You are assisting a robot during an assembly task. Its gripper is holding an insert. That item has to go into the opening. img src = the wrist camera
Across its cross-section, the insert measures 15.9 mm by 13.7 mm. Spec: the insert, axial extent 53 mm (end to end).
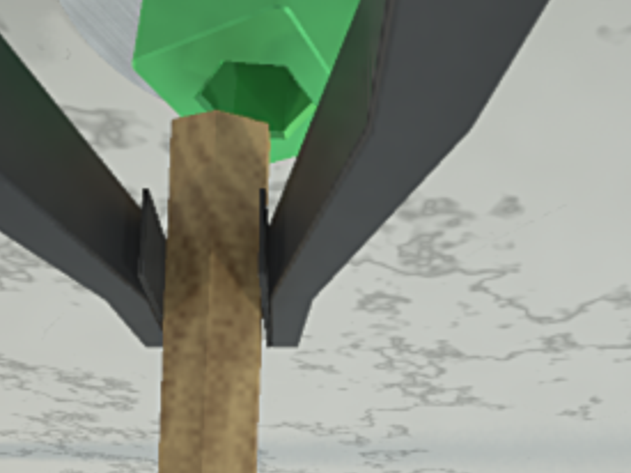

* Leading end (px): (222, 130)
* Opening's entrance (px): (255, 102)
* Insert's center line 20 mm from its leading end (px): (217, 267)
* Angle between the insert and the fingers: 107°
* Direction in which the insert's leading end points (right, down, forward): [0.04, -1.00, -0.03]
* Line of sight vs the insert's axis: 70°
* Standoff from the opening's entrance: 7 mm
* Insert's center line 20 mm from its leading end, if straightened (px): (208, 253)

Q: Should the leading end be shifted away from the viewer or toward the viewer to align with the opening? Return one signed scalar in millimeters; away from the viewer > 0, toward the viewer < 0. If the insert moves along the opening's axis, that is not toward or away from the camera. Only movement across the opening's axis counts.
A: 2

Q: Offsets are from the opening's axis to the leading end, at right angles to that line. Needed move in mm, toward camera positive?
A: -2 mm

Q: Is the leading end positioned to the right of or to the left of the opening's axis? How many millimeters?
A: Left, 4 mm

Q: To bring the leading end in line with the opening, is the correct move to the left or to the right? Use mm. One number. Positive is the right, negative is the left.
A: 4

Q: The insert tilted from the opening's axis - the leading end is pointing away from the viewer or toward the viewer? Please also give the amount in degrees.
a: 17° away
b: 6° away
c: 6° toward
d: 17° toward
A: d

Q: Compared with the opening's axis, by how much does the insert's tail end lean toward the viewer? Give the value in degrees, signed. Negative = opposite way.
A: -17

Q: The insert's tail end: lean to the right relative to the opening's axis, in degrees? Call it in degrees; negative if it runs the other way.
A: 4

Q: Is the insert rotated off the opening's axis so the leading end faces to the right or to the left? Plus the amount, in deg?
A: Left, 4°
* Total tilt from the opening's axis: 17°
